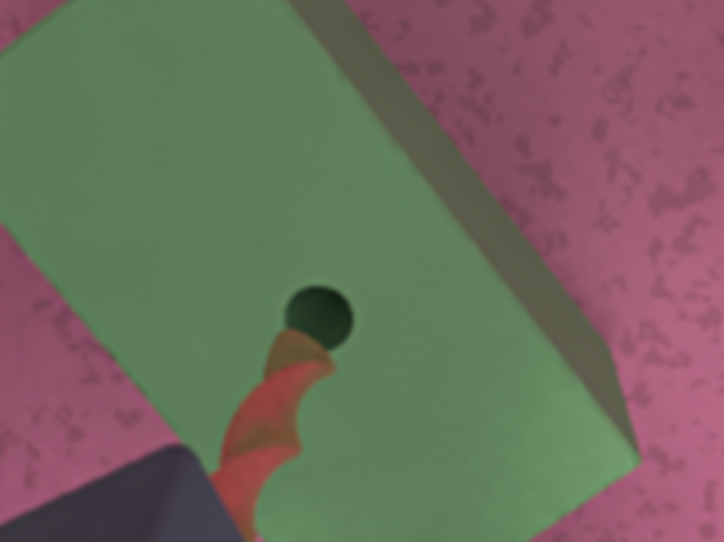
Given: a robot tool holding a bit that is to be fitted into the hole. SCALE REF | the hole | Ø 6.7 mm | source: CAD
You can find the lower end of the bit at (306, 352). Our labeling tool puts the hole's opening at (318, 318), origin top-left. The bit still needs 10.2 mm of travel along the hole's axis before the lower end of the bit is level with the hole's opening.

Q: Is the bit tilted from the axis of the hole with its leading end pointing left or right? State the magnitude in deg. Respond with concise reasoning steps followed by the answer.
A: Leading end at (306, 352)
20 mm back along its center line: (256, 457)
If it were straight, that would be at (280, 448)
The difference has a component of 21.9 px left
At about 13.31 px/mm, that's 21.9 / 13.31 = 1.6 mm
Its back end leans asin(1.6 / 20) = 5° that way, so its leading end points right
Answer: right, 5°
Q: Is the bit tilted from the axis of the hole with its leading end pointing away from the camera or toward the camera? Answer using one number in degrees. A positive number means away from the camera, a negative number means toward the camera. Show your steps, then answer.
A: Leading end at (306, 352)
20 mm back along its center line: (256, 457)
If it were straight, that would be at (280, 448)
The difference has a component of 15.2 px away from the camera
At about 12.42 px/mm, that's 15.2 / 12.42 = 1.2 mm
Its back end leans asin(1.2 / 20) = 3° that way, so its leading end points toward the camera
Answer: -3
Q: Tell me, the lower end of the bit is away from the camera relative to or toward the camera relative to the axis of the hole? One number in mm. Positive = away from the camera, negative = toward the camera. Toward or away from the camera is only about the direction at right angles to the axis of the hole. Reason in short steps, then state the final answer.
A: Leading end at (306, 352), hole at (318, 318)
Gap along the axis ≈ 10.2 mm
Pushed straight in, it lands at (316, 313)
Its miss has a component of 4.9 px toward the camera
Scale that way ≈ 10.03 px/mm
Offset = 4.9 / 10.03 = 0.5 mm
Answer: -0.5
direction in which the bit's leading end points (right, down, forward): [0.10, -0.22, 0.97]
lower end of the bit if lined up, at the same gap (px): (308, 358)
